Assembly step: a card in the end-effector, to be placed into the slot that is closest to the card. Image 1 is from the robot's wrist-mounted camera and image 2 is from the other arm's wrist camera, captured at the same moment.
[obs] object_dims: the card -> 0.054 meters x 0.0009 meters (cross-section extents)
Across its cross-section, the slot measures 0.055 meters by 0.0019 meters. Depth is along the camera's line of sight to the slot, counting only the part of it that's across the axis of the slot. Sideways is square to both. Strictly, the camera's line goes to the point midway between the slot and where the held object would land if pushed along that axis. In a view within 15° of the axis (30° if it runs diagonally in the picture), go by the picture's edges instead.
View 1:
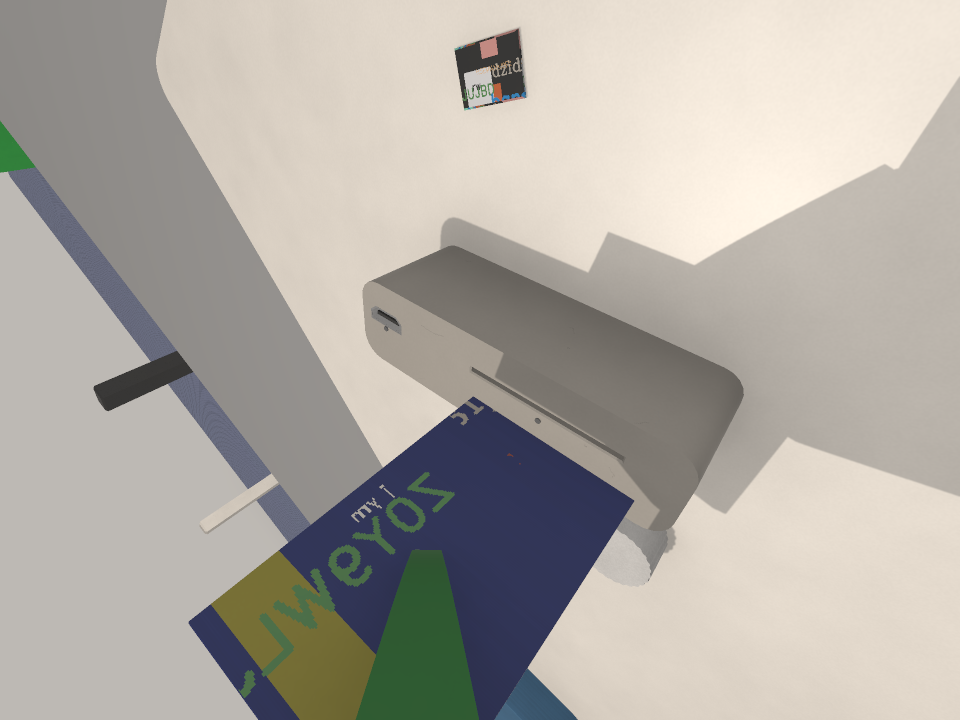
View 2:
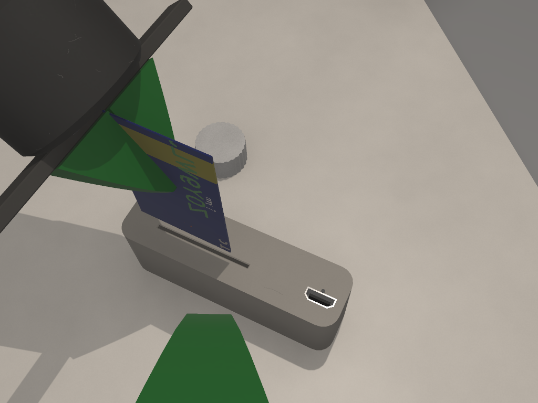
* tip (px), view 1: (546, 444)
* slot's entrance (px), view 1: (540, 410)
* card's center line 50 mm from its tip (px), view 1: (423, 576)
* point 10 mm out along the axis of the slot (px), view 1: (521, 428)
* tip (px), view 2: (185, 230)
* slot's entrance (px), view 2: (202, 245)
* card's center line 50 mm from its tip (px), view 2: (168, 180)
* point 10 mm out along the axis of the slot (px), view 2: (199, 237)
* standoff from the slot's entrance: 10 mm
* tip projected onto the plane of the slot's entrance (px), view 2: (188, 239)
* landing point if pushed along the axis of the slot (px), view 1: (564, 425)
